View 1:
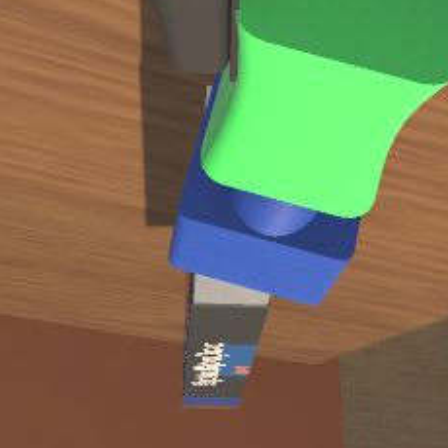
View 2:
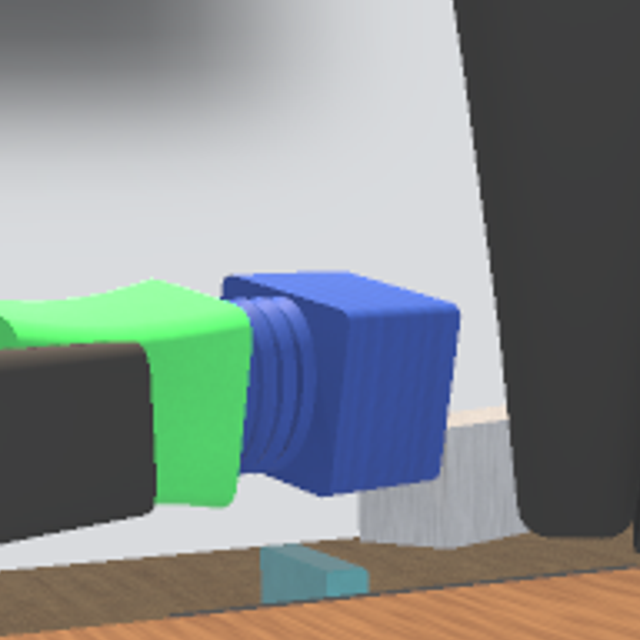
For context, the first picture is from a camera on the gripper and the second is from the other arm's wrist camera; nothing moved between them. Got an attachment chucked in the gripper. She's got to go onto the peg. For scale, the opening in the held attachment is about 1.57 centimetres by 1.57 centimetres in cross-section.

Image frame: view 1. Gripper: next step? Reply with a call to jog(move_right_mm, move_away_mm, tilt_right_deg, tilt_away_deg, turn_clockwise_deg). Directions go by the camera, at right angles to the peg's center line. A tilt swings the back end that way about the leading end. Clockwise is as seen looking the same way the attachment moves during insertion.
jog(-3.2, 14.1, -4, -1, -13)
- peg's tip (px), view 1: (255, 130)
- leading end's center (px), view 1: (260, 214)
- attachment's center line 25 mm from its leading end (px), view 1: (290, 140)
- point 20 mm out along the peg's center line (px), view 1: (267, 65)
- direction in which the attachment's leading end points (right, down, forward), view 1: [-0.11, 0.49, 0.86]
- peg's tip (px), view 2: (401, 485)
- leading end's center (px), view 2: (387, 374)
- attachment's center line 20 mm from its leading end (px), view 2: (270, 385)
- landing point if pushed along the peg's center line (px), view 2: (394, 373)
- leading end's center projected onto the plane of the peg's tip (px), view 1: (259, 218)
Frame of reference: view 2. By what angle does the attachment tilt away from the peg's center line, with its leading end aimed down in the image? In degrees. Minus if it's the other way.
0
